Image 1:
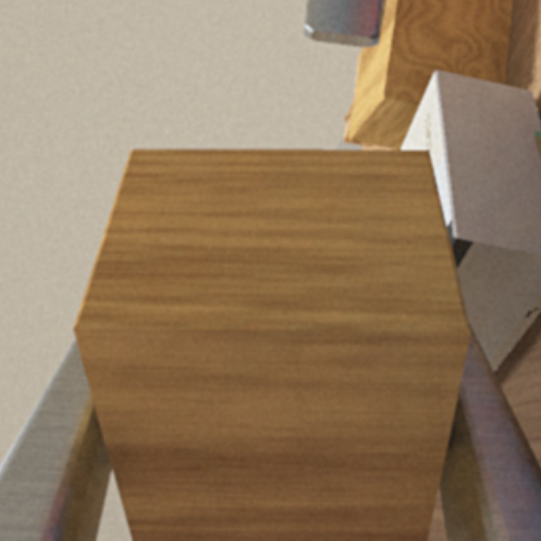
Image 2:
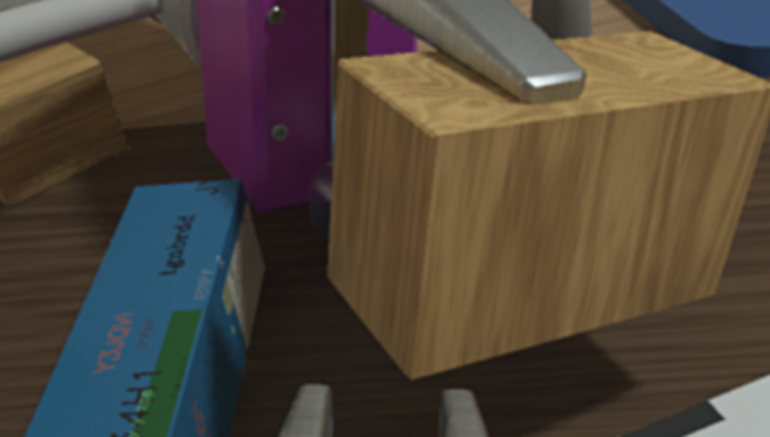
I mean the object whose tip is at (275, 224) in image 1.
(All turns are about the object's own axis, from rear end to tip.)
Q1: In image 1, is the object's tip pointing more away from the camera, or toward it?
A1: toward
